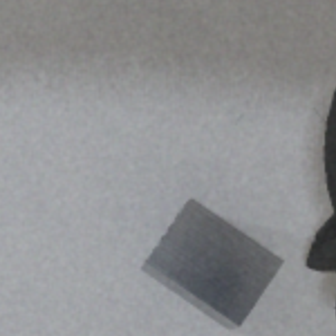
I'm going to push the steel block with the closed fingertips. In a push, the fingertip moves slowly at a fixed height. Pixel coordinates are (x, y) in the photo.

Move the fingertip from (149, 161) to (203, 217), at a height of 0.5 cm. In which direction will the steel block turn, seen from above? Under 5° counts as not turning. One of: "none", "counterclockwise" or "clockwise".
clockwise
